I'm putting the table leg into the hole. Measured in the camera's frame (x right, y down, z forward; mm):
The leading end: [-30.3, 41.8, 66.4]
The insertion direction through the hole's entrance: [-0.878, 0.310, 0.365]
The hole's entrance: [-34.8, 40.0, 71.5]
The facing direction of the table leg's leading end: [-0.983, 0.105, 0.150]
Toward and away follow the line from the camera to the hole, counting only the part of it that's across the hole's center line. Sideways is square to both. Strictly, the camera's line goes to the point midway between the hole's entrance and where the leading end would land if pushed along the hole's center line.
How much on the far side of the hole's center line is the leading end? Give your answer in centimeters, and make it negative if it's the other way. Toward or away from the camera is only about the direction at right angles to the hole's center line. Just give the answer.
-0.1

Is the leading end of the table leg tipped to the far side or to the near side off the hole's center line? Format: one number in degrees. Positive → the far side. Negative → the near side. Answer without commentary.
-17

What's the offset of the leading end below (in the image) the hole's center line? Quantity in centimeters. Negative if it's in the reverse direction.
0.4

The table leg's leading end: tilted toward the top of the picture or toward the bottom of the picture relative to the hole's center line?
Up
